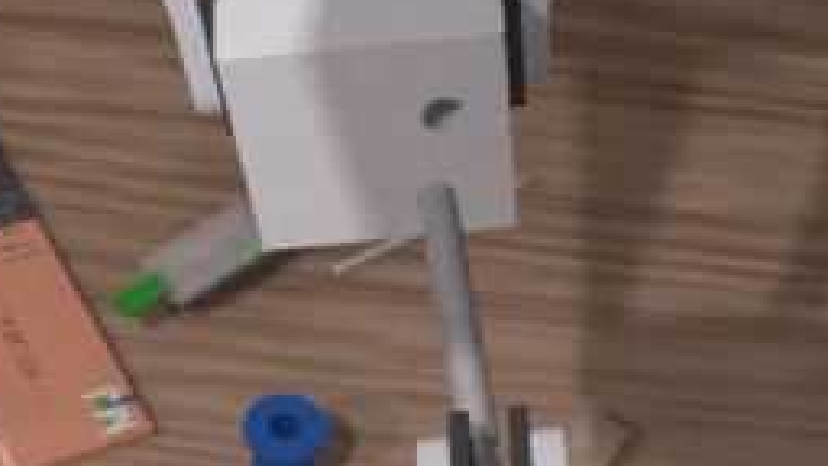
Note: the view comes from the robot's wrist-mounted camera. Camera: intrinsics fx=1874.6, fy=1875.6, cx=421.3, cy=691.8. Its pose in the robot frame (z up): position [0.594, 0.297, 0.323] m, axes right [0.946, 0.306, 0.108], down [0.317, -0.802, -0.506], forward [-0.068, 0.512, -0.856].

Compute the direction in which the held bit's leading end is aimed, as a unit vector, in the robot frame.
[-0.44, 0.89, 0.08]
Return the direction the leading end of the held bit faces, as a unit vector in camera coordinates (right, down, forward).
[-0.14, -0.90, 0.42]
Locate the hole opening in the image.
(444, 115)
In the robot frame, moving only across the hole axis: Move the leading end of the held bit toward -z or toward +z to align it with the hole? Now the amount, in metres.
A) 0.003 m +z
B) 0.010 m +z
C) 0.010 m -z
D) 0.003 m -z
D
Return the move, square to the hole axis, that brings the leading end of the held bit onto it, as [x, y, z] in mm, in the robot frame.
[1.5, 0.7, -2.9]
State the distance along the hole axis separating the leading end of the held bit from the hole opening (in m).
0.012 m
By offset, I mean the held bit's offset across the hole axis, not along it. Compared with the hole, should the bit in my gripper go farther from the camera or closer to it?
It should go farther from the camera.
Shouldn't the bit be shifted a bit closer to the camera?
No
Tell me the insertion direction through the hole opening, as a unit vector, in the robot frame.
[-0.35, 0.93, 0.05]
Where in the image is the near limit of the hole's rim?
(443, 98)
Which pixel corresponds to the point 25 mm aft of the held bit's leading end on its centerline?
(478, 435)
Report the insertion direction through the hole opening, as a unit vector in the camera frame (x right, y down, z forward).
[-0.04, -0.89, 0.46]
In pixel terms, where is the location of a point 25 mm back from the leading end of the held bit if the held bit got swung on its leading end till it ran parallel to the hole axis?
(449, 430)
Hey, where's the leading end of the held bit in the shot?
(435, 193)
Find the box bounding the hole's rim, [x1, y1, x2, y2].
[421, 98, 467, 132]
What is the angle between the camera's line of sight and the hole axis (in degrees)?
46°
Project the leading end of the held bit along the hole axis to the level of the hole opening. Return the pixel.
(429, 90)
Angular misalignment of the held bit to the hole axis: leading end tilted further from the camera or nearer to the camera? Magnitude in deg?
nearer, 3°
